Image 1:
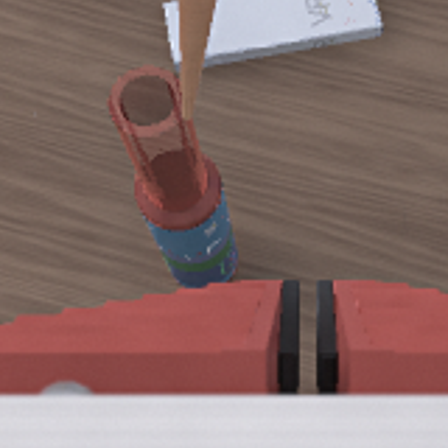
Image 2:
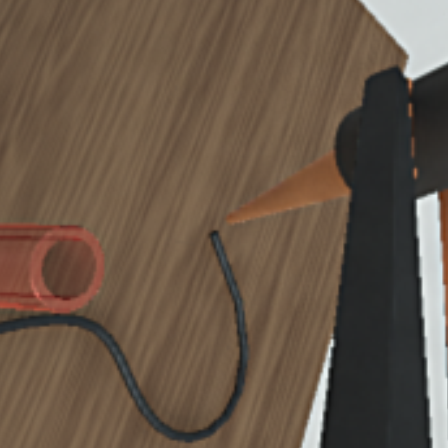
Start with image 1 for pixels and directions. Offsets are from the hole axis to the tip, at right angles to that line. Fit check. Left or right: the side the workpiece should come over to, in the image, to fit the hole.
Left
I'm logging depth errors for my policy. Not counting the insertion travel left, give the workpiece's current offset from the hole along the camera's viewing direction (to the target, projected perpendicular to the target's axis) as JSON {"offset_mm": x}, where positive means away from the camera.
{"offset_mm": -19.0}
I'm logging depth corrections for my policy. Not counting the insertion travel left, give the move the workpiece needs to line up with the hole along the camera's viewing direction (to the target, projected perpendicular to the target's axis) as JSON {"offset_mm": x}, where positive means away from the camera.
{"offset_mm": 19.0}
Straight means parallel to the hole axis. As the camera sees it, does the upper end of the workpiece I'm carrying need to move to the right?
No
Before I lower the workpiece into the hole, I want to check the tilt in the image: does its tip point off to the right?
No
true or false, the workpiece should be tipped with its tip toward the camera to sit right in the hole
false
